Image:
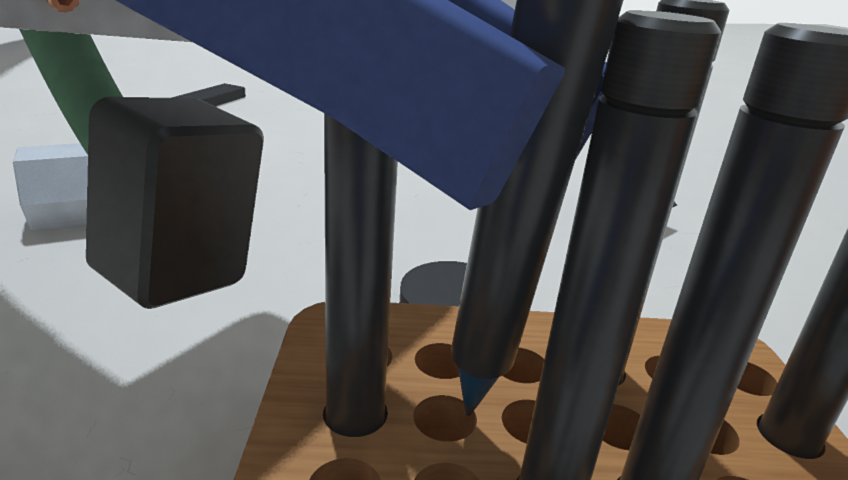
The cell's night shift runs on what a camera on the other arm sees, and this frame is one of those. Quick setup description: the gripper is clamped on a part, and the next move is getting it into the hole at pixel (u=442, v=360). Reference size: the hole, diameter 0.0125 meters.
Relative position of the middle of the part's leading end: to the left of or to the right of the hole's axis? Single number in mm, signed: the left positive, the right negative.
-6.5
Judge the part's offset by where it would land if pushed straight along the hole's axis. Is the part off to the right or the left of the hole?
It's off to the right.
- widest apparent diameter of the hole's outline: 56 px
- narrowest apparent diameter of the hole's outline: 36 px
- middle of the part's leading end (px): [468, 413]
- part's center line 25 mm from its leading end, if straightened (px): [483, 305]
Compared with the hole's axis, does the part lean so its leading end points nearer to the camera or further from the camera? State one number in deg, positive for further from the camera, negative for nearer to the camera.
12.4
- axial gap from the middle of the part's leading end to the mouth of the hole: 1.6 mm
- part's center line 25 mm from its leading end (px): [489, 326]
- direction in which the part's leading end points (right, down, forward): [-0.10, 0.76, 0.64]
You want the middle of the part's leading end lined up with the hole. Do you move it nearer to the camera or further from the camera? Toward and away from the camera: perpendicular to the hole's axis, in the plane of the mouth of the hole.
further
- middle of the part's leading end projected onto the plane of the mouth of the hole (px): [467, 419]
